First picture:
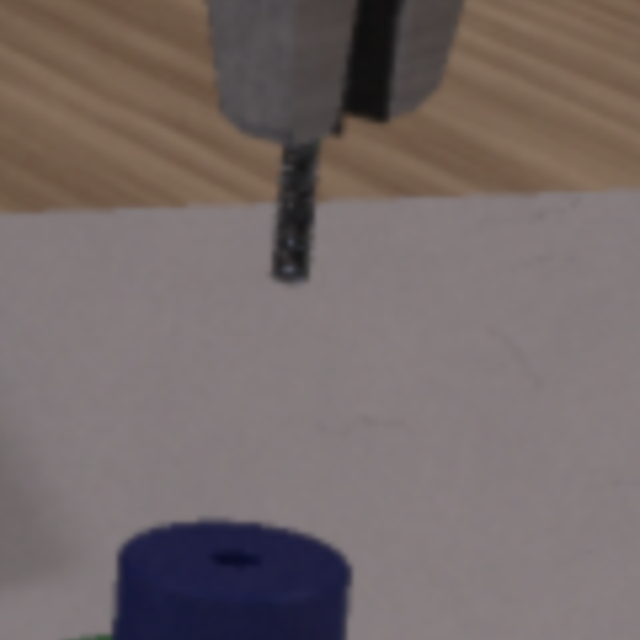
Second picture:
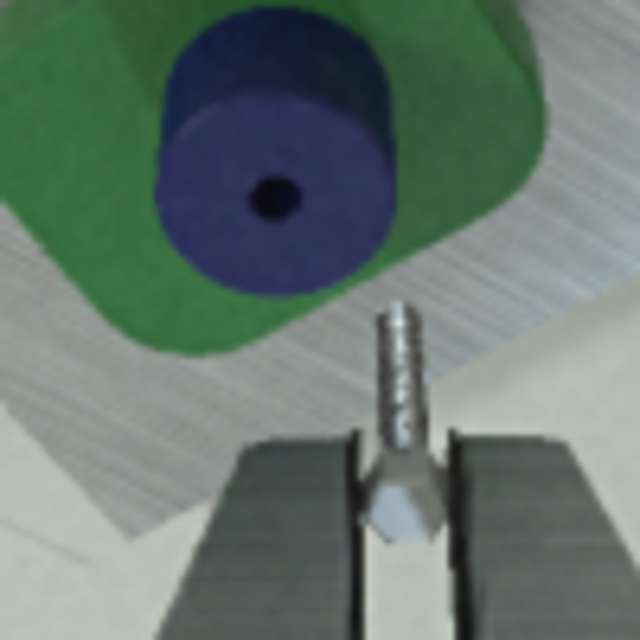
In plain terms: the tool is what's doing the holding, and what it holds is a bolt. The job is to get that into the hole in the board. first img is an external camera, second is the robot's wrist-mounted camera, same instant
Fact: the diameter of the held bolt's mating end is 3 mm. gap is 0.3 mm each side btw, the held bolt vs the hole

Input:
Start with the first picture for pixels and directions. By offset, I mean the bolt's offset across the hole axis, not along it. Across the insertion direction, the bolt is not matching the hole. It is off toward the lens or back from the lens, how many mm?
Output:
Back from the lens, 8.2 mm.
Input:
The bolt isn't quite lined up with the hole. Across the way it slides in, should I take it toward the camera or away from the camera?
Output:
toward
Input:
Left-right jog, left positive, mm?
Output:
2.3 mm
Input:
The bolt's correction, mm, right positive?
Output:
-2.3 mm
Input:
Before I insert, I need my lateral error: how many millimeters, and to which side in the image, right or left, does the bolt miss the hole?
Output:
2.3 mm, right
